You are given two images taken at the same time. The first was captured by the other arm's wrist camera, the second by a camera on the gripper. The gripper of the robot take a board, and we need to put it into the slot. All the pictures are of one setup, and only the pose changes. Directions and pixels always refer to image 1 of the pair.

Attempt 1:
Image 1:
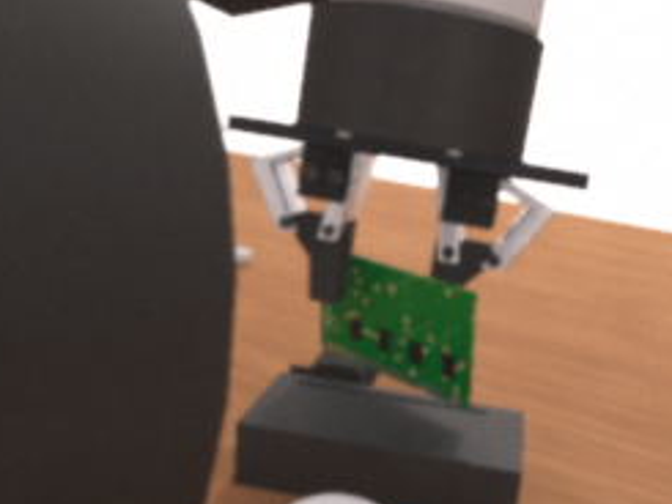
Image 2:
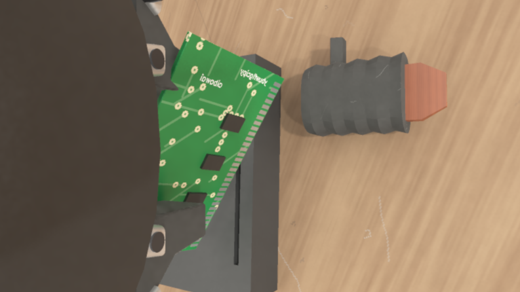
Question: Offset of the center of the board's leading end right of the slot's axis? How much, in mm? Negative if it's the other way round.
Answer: -0.2
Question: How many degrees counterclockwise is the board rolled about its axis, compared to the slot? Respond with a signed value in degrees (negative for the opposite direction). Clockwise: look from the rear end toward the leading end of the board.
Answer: -30
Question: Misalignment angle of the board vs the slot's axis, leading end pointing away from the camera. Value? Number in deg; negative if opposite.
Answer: 6
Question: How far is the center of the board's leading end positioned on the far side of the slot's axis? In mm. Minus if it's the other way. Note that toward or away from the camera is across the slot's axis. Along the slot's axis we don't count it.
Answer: 3.2
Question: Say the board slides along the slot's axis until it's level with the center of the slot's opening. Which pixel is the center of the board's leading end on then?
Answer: (388, 393)

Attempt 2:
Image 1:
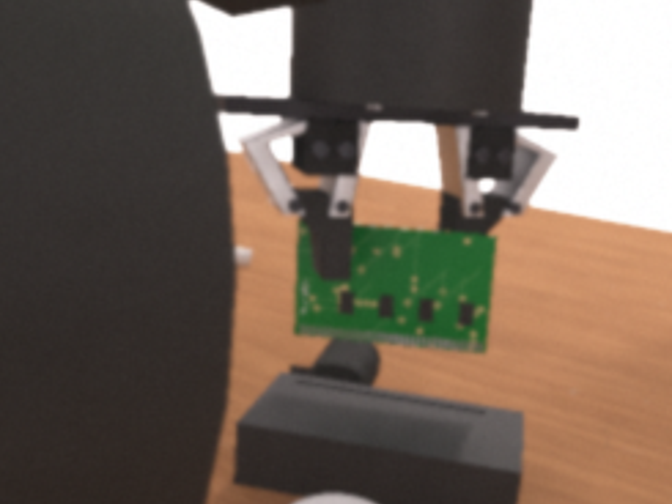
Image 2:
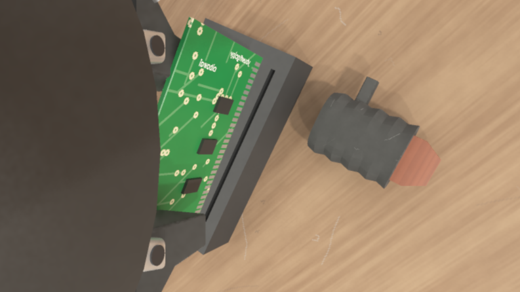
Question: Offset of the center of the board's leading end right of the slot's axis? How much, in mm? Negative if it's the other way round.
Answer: -1.9
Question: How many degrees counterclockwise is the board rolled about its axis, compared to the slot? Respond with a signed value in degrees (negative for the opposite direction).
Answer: 3
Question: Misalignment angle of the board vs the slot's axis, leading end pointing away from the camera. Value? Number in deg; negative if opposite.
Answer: -1
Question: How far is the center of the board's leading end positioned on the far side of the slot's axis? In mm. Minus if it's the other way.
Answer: 4.2
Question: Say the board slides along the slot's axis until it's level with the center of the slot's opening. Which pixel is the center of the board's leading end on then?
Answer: (383, 391)

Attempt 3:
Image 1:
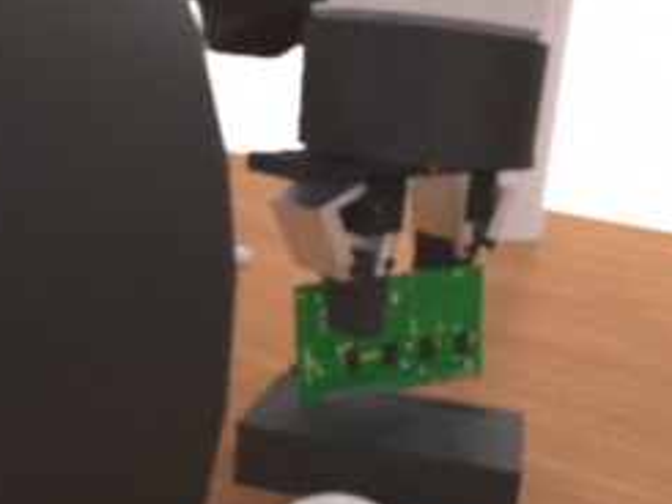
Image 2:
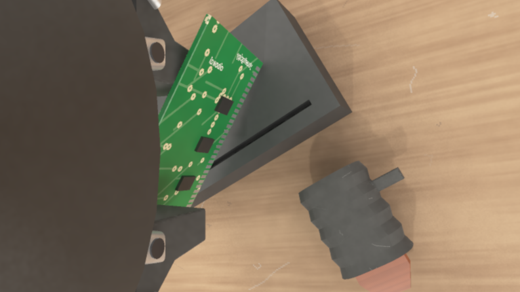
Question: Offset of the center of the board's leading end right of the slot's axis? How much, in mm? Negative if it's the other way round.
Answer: 1.4
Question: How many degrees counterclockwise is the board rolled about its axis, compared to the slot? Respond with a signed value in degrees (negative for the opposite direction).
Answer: 33
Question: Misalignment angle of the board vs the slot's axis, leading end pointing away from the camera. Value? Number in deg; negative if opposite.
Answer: -1
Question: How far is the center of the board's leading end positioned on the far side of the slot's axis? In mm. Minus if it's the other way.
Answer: -2.9
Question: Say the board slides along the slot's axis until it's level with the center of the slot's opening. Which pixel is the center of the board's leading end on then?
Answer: (392, 400)

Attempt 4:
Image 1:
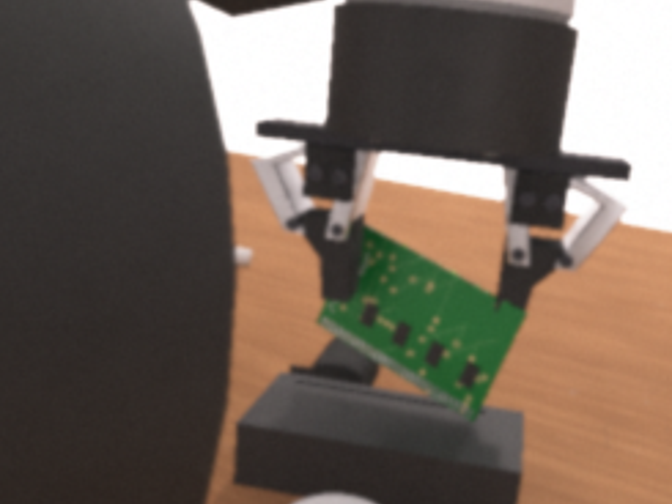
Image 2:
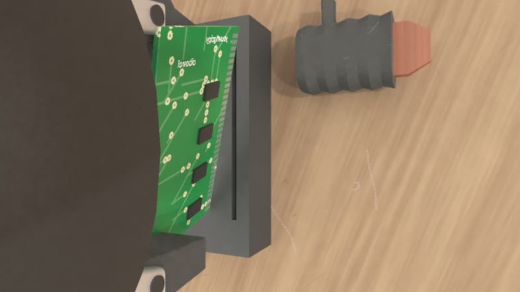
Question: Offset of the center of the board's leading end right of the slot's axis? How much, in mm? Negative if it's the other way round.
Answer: 0.0
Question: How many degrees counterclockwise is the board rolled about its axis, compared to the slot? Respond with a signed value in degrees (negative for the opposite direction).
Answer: -19
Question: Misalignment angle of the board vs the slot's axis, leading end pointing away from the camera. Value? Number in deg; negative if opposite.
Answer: 1
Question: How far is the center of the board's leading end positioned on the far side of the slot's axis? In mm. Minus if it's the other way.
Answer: 0.1
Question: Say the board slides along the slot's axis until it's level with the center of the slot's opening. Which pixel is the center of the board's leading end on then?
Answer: (388, 396)

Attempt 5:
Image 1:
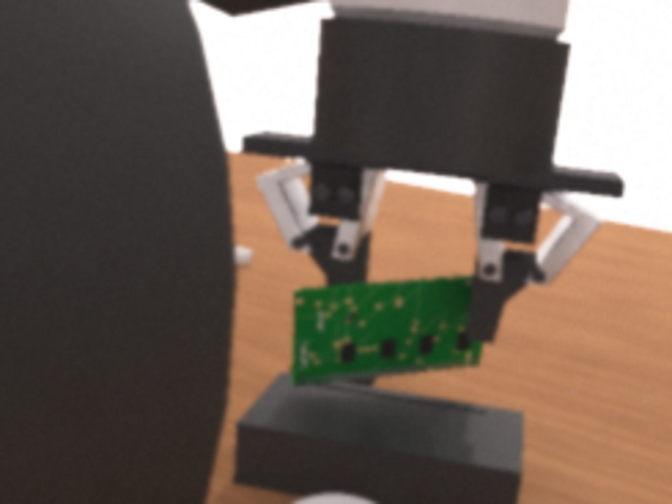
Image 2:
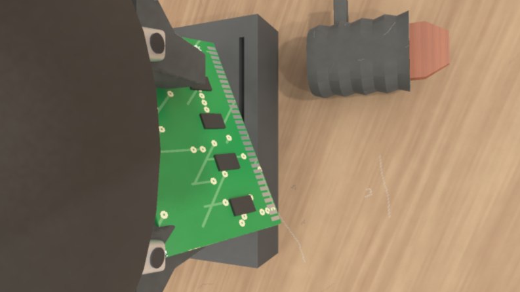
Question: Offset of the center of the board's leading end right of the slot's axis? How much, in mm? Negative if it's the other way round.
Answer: -0.9
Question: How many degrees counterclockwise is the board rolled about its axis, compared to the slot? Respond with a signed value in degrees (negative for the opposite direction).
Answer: 26
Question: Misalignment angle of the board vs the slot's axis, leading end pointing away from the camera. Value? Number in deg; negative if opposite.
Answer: 21
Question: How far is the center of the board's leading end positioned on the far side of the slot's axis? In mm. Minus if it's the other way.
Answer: 4.1
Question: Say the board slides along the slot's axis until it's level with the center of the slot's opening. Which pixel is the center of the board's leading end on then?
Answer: (386, 391)

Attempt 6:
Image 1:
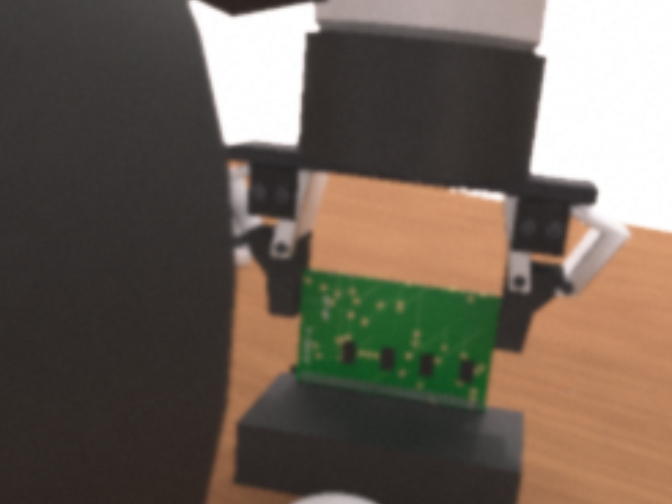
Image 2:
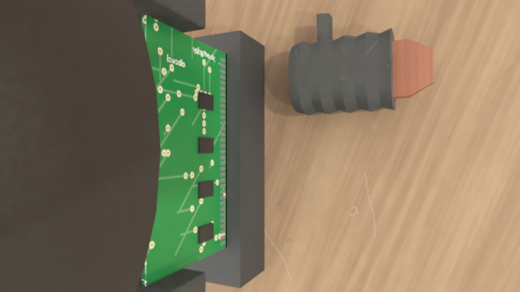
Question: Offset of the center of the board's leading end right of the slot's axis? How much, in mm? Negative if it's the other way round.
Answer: 0.0
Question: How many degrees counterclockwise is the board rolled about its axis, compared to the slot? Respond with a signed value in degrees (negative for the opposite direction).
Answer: 0
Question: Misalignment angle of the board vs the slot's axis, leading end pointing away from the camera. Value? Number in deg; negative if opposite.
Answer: 0
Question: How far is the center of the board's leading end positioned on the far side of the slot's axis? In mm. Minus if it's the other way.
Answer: 0.0
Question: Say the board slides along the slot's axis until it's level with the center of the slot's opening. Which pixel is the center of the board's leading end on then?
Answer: (388, 396)
